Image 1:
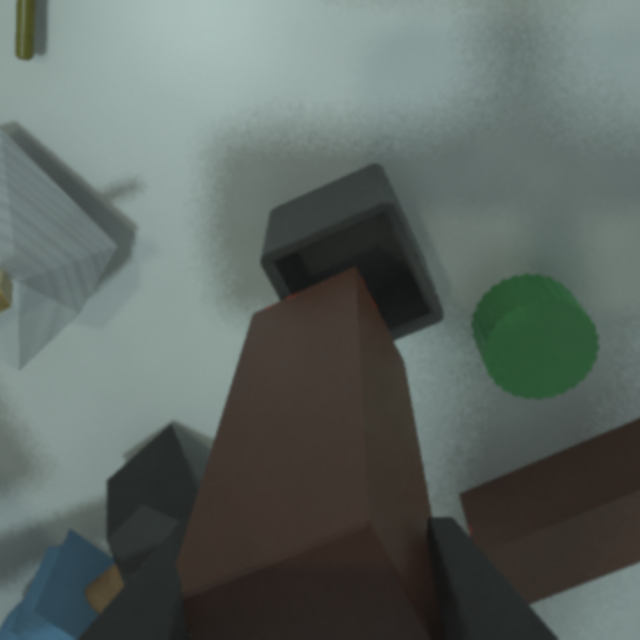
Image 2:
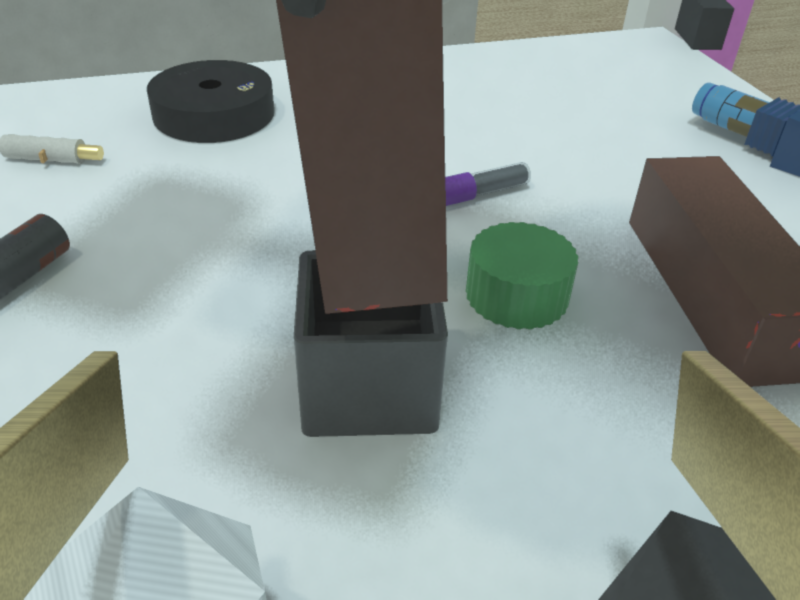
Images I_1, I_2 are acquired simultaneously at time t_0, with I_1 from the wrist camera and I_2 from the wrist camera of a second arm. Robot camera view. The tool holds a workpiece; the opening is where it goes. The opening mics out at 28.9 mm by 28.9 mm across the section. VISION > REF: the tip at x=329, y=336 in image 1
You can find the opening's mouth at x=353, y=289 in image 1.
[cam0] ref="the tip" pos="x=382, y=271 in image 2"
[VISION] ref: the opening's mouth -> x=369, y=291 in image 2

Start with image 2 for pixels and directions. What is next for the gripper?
Tilt the workpiece's rear end 4.9° to the right, pivoting on its tip. Shift the workpiece 3.0 mm to the left and 7.9 mm further from the camera. Then slide it straight in.
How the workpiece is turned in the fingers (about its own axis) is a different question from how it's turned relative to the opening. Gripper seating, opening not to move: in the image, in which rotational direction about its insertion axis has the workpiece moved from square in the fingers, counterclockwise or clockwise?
Counterclockwise
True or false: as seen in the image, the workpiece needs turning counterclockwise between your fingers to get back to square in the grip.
False
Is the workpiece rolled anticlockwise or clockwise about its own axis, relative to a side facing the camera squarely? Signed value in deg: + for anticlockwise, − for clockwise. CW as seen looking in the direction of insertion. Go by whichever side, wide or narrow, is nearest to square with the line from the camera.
0.7
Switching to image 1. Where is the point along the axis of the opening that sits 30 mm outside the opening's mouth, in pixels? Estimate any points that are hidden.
x=360, y=356
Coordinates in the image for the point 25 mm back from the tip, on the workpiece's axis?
x=326, y=394
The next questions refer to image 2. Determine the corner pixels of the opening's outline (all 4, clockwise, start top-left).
x=311, y=256, x=424, y=255, x=434, y=331, x=307, y=333
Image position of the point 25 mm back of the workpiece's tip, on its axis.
x=374, y=173
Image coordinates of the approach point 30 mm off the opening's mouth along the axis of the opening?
x=369, y=184
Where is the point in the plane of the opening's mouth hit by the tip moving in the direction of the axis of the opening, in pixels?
x=382, y=313
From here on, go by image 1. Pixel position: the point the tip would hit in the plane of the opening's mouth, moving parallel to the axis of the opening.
x=328, y=311
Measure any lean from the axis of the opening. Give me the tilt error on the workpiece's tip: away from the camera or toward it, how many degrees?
Away from the camera, 4.6°
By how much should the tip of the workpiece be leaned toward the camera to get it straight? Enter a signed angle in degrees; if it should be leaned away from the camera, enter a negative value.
4.6°
